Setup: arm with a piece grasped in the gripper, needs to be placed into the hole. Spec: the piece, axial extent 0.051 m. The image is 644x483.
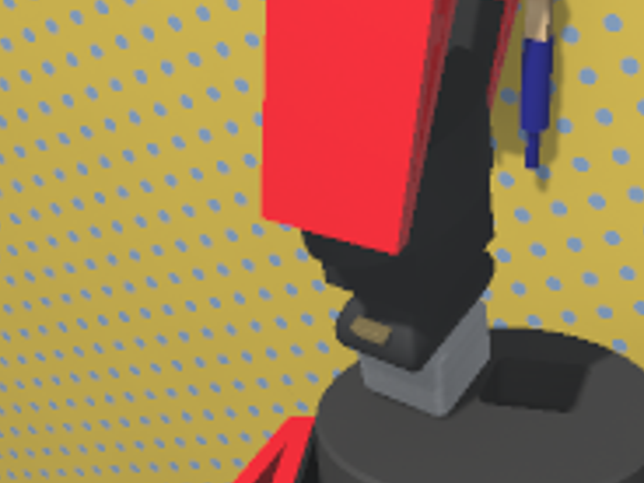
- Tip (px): (428, 370)
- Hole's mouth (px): (536, 383)
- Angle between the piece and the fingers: 24°
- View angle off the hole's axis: 62°
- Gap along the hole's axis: 3.6 mm
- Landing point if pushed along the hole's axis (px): (429, 390)

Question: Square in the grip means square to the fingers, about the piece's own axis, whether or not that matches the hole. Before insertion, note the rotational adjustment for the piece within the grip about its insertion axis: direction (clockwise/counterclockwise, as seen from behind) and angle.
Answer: Counterclockwise, 19°

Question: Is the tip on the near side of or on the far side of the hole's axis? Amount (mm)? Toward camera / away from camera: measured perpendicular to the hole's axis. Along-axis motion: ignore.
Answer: 1.6 mm to the near side

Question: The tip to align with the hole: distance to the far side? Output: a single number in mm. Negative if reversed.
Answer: 1.6

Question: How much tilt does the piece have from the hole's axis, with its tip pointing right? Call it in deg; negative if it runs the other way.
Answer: 4

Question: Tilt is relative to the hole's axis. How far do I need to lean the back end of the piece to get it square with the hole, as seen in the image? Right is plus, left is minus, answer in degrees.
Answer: 4°

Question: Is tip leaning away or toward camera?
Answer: away

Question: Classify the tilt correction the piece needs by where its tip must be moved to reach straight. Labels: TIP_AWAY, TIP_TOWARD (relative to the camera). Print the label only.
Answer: TIP_TOWARD

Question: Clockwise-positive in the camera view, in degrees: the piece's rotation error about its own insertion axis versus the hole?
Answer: 17°

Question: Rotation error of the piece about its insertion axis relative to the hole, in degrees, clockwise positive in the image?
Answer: +17
